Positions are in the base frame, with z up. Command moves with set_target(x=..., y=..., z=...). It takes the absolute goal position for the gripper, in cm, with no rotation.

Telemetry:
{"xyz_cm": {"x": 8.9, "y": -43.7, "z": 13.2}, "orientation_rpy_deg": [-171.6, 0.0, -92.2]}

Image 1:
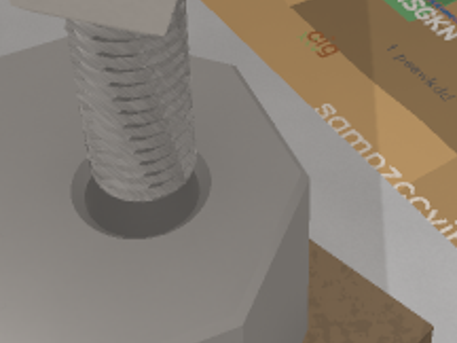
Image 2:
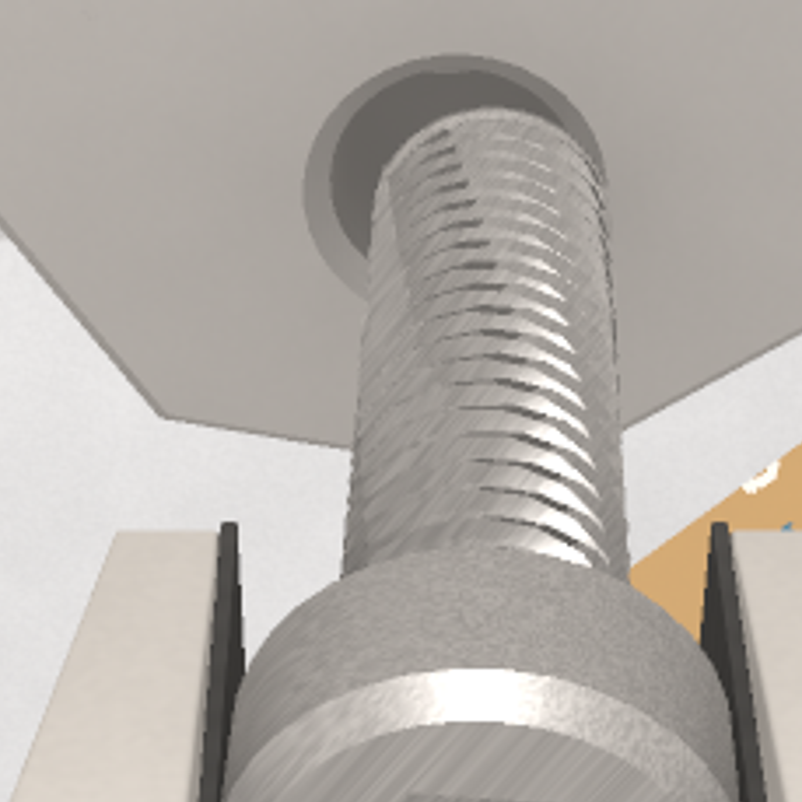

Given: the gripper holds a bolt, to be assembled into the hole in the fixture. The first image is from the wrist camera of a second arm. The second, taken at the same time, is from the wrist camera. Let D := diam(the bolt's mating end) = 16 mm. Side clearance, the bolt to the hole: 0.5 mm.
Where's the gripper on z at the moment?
13.2 cm

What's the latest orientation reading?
[-171.6, 0.0, -92.2]

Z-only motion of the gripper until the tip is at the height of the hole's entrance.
set_target(x=8.9, y=-43.7, z=13.0)
